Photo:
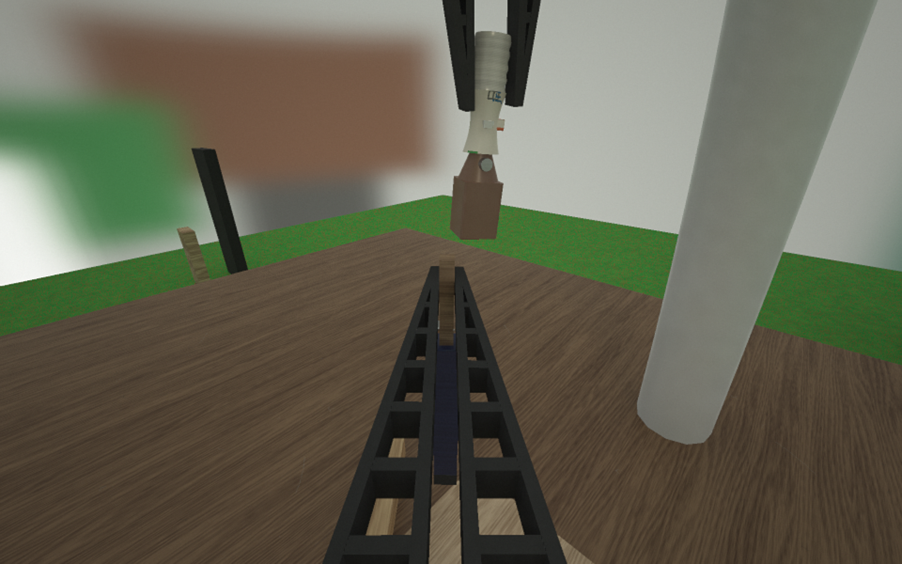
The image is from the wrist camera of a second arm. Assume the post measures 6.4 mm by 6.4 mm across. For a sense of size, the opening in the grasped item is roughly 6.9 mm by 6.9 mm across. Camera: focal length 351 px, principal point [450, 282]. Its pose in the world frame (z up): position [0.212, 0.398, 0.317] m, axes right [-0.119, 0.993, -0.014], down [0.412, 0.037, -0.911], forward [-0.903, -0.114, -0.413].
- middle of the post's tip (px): [447, 257]
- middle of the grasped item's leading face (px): [472, 233]
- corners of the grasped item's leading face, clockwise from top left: [448, 228], [482, 228], [497, 239], [460, 239]
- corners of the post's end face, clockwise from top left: [439, 253], [455, 254], [454, 260], [439, 260]
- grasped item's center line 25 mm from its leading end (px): [478, 179]
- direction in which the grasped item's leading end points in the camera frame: [-0.08, 0.91, 0.41]
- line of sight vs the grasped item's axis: 74 deg
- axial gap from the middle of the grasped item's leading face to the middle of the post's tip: 1.3 mm
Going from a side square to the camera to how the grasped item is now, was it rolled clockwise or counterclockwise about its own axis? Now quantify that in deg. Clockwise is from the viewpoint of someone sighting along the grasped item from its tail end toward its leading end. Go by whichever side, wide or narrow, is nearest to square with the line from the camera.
21 deg counterclockwise
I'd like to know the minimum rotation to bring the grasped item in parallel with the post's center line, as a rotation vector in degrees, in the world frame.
[3, 5, 0]
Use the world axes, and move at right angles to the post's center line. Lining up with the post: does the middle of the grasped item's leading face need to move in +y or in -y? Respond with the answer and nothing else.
-y
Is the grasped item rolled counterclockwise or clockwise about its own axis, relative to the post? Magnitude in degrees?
17 deg counterclockwise
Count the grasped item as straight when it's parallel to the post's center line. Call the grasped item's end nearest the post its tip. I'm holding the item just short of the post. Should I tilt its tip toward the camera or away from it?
Away from the camera.
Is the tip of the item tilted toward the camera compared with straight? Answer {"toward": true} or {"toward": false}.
{"toward": true}
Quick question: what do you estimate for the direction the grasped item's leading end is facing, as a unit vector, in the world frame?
[0.01, -0.09, -1.00]
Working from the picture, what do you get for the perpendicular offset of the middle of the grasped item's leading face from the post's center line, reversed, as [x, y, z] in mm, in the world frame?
[24.8, -8.7, -1.6]
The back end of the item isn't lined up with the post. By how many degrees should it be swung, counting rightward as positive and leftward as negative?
-4°
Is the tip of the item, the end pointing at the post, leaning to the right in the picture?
No
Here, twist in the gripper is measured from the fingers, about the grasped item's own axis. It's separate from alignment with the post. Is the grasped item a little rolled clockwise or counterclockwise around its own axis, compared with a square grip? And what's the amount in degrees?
1 deg counterclockwise
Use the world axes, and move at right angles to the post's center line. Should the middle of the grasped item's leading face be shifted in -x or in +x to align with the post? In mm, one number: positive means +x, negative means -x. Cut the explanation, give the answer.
24.8
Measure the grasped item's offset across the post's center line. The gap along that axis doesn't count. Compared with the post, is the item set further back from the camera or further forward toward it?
Further back
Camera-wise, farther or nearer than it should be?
Farther
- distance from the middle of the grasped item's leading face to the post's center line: 26.3 mm
